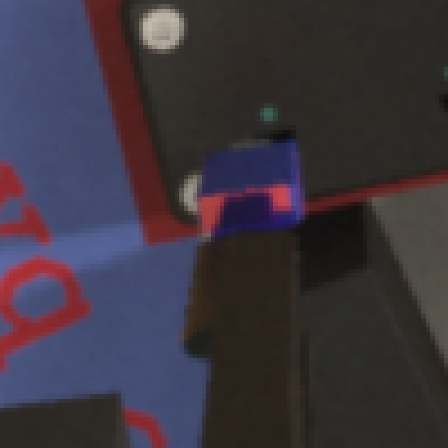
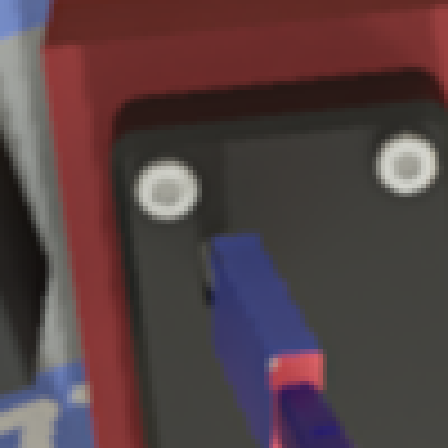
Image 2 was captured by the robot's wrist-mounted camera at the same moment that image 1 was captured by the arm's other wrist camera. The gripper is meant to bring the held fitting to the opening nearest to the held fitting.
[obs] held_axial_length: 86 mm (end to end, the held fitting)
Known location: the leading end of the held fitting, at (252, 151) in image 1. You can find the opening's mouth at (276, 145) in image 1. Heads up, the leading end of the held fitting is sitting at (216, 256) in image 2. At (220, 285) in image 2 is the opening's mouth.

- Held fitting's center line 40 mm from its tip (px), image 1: (248, 218)
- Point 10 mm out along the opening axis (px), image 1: (276, 173)
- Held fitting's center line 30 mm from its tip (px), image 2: (283, 386)
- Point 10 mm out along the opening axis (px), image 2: (221, 324)
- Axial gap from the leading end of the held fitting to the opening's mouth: 0.5 mm
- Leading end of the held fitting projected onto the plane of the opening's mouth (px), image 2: (216, 254)
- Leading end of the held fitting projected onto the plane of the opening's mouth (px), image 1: (252, 150)
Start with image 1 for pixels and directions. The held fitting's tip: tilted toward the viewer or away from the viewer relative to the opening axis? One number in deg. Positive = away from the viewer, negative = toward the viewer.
11
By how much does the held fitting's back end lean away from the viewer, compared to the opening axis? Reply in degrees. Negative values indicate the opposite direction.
-11
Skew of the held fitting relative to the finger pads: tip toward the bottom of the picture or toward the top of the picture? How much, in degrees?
Down, 16°
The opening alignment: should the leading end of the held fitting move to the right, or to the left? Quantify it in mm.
Right, 3.2 mm
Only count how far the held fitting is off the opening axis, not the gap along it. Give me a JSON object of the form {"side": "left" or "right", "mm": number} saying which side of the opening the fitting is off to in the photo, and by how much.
{"side": "left", "mm": 3.2}
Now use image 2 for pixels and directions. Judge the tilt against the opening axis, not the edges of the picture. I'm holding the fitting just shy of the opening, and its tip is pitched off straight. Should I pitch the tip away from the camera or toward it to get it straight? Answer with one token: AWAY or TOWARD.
AWAY
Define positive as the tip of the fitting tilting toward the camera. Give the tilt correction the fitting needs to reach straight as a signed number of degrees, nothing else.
-2
